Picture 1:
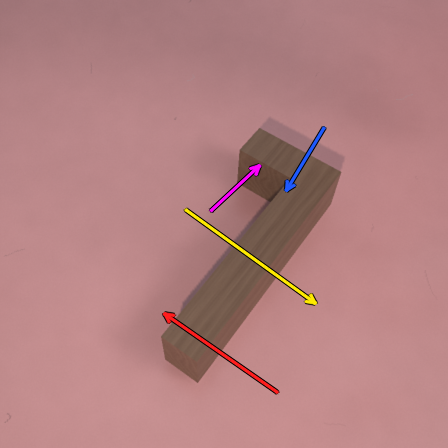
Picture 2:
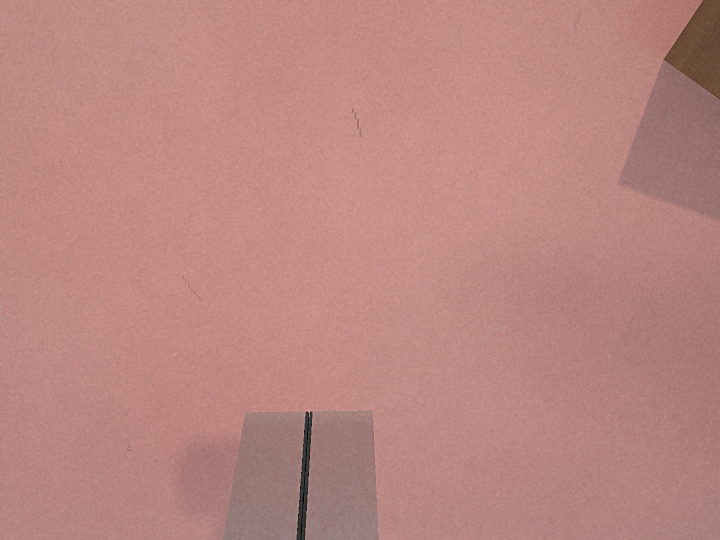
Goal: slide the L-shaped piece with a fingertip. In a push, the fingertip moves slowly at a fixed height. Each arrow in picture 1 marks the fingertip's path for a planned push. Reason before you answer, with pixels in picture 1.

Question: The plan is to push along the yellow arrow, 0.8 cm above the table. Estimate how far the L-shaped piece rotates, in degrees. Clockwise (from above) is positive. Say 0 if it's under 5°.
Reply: Center of mass: [260, 241]
Path: [186, 210] to [314, 302]
Looking along the push, its line passes 0.7 cm right of the center of mass.
Pushing on the right turns it counterclockwise.
Answer: -20
